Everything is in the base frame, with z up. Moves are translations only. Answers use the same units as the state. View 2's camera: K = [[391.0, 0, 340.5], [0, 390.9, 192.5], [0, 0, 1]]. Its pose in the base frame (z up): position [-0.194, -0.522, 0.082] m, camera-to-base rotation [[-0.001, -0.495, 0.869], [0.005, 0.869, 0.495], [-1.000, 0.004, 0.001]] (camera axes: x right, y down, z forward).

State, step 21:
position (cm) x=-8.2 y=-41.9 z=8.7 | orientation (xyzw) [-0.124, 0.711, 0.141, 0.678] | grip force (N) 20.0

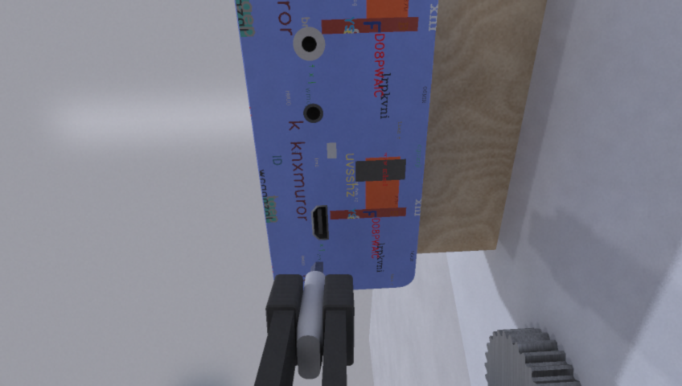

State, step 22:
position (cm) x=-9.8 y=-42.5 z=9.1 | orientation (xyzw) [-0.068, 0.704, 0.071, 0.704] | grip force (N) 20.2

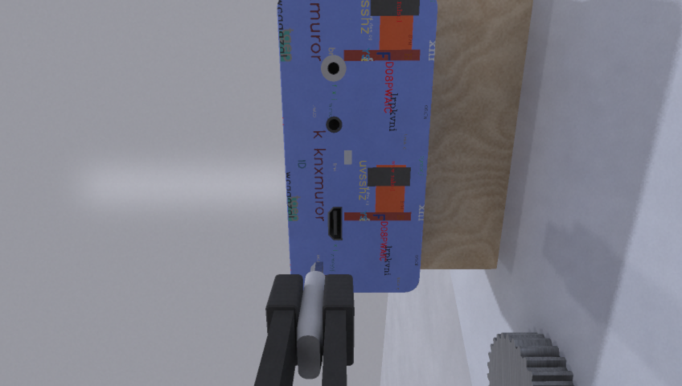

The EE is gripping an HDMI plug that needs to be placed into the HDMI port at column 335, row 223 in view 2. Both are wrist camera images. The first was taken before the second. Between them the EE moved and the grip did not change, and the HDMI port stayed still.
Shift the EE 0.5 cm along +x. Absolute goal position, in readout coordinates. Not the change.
x=-9.3 y=-42.5 z=9.1
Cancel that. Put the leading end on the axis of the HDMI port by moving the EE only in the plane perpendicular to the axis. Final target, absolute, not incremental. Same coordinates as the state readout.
x=-9.6 y=-43.5 z=8.5
